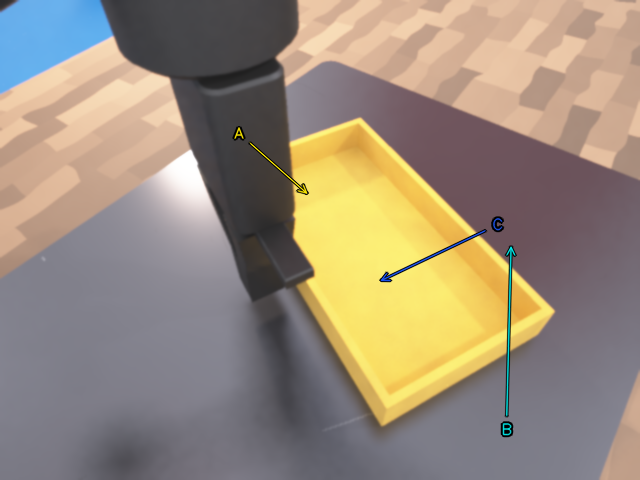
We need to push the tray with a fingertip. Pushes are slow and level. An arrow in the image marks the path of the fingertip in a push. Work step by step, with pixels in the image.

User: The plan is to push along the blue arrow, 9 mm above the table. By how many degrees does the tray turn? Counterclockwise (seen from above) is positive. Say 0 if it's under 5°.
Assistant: Center of mass: (368, 244)
Path: (485, 230) to (381, 280)
Looking along the push, its line passes 26 mm left of the center of mass.
Pushing on the left turns it clockwise.
Answer: -23
